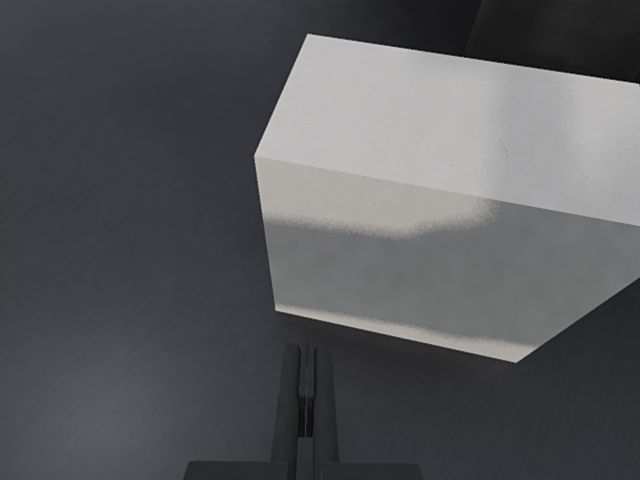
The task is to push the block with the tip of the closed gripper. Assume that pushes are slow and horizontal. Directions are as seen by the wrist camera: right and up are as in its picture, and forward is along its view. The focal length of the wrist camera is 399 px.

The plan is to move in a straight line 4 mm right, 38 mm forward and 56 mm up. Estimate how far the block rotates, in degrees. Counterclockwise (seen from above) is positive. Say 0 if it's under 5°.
-33

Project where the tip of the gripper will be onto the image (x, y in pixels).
(324, 150)

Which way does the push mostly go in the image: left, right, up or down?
up

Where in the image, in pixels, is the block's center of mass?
(424, 217)

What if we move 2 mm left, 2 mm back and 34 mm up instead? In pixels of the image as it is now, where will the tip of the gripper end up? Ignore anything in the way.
(298, 209)

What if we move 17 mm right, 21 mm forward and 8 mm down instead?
(372, 366)

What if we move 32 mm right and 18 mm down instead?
(448, 442)
